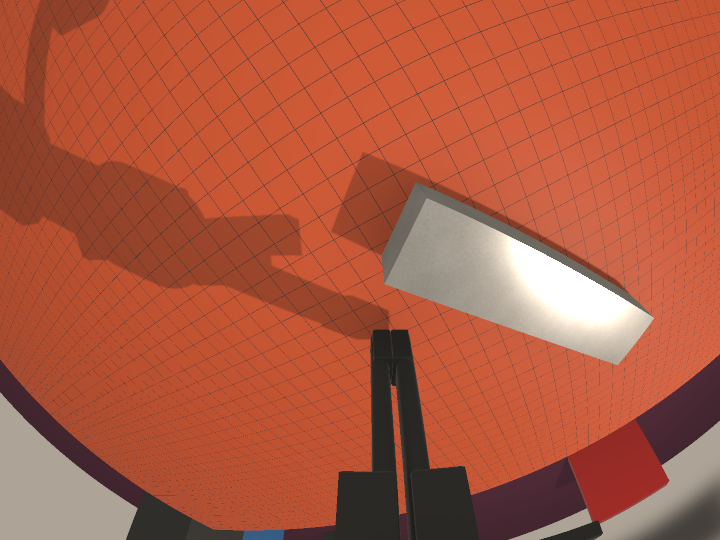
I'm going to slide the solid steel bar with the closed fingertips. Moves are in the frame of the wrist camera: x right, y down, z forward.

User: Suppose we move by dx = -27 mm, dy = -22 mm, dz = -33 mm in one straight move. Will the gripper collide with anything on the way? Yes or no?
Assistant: No
